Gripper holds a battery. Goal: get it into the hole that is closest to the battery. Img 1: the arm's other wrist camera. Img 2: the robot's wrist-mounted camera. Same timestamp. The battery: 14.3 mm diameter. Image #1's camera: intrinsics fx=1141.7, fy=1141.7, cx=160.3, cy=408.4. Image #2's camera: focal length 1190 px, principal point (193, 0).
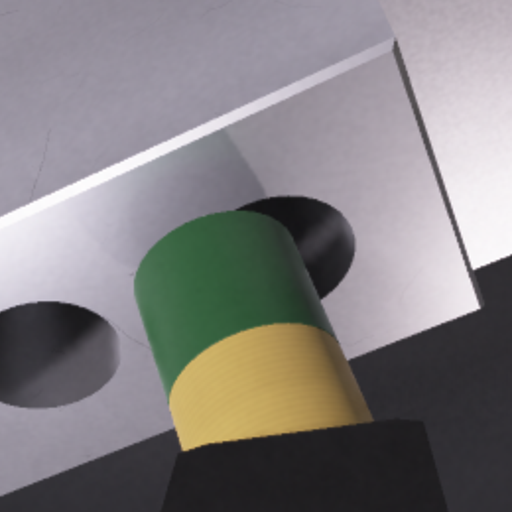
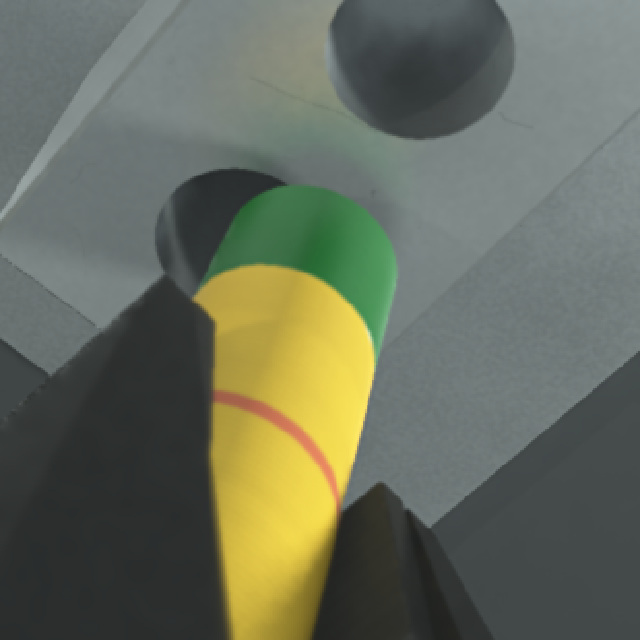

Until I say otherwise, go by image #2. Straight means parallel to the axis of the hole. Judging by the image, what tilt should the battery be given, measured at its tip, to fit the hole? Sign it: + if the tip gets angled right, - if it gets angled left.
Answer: -7°
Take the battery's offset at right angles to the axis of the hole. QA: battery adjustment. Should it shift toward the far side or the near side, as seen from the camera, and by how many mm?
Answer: Far side, 2 mm
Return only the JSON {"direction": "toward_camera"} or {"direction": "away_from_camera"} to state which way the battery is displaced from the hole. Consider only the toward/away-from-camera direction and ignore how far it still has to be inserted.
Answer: {"direction": "toward_camera"}
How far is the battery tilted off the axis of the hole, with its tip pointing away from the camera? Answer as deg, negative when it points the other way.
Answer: -1
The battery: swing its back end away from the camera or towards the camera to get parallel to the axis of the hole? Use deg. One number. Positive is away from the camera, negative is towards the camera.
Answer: -1
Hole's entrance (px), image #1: (273, 261)
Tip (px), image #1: (213, 270)
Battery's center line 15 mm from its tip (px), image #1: (265, 408)
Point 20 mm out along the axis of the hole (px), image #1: (324, 436)
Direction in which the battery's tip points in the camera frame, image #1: [-0.24, -0.78, 0.58]
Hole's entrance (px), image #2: (239, 245)
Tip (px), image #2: (310, 260)
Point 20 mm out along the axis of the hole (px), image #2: (203, 393)
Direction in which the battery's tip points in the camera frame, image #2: [0.28, -0.32, 0.90]
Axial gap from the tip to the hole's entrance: 3 mm
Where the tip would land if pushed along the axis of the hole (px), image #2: (312, 242)
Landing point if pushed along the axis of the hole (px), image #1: (208, 248)
